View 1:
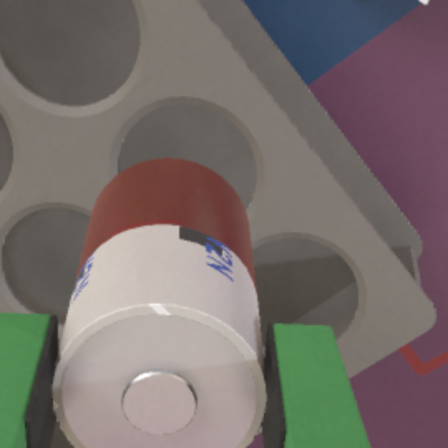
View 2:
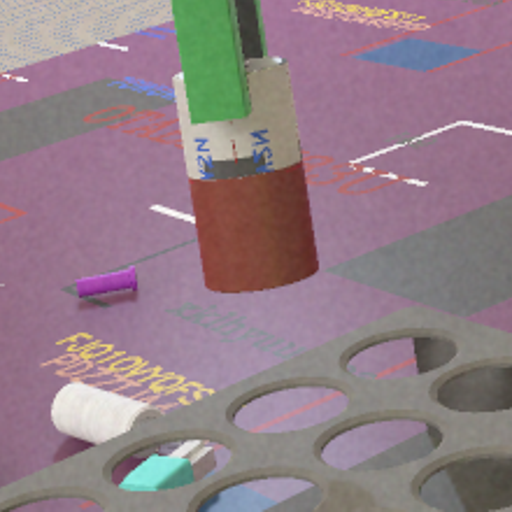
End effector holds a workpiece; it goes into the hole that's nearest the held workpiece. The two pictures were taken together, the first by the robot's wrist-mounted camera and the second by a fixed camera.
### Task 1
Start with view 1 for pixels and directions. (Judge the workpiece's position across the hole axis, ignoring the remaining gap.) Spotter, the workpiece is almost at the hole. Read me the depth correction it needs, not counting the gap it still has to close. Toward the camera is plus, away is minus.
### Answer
-2 mm

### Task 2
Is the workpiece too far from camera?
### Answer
No

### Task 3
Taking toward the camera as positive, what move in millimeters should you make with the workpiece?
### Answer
-2 mm

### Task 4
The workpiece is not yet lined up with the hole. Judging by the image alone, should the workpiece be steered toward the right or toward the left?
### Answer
Toward the left

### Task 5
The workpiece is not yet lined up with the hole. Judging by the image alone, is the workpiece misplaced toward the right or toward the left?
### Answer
Toward the right

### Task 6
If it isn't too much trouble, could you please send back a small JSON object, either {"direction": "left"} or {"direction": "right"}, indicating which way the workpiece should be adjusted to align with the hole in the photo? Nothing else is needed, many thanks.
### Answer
{"direction": "left"}

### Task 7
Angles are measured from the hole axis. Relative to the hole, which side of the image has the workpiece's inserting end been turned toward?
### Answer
Left

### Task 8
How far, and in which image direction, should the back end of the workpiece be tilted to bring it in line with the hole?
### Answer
6° to the left

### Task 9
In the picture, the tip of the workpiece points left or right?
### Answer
left
